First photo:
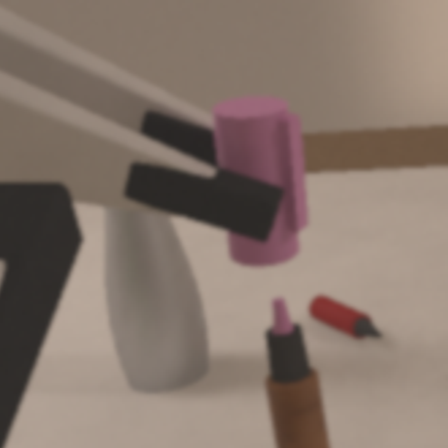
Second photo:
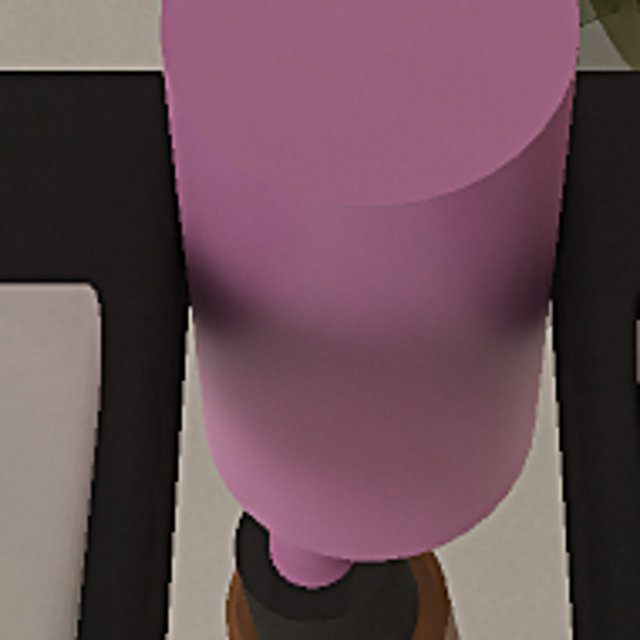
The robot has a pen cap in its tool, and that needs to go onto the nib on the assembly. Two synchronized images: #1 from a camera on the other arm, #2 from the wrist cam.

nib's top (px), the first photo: (278, 299)
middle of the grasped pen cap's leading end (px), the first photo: (264, 253)
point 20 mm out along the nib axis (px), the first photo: (261, 202)
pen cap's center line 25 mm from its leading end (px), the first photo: (252, 127)
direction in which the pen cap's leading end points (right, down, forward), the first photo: [0.02, 0.92, 0.40]
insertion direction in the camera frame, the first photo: [0.11, 0.95, 0.31]
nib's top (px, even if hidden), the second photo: (297, 498)
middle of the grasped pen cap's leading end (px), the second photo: (369, 409)
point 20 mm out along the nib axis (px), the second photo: (237, 331)
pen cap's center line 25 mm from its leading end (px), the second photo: (369, 86)
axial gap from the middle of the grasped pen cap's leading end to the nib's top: 11.2 mm
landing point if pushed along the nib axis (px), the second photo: (393, 497)
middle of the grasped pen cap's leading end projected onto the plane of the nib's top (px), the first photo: (274, 307)
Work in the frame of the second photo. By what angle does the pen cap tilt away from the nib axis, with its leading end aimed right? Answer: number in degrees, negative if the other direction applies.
-7
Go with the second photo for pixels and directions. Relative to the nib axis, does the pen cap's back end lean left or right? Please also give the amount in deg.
right, 7°
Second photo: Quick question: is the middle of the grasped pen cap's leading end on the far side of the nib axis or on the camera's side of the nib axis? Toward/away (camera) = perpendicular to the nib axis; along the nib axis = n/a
camera's side
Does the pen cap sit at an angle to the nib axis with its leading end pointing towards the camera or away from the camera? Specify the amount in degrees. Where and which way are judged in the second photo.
towards, 3°
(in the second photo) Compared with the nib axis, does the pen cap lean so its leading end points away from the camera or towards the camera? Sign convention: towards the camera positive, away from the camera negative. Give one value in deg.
3
